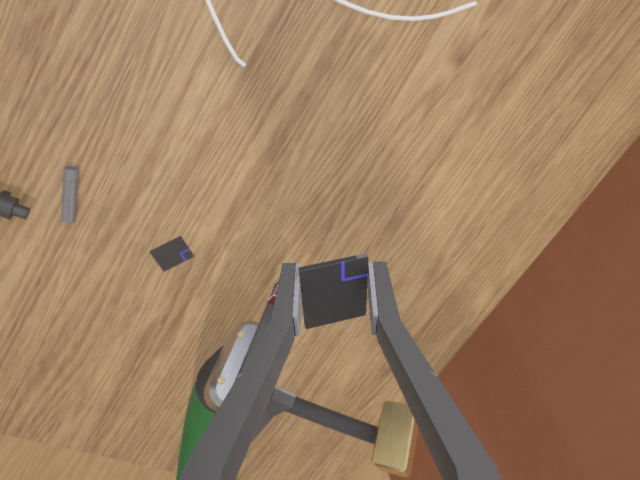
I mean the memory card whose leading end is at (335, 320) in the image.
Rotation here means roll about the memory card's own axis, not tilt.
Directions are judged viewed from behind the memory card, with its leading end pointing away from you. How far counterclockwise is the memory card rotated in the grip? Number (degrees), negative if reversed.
+15
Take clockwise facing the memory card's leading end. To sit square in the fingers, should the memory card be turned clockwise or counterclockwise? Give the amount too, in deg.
Counterclockwise, 15 degrees
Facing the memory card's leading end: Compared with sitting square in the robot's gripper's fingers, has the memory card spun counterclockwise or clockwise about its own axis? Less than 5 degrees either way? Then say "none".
Clockwise
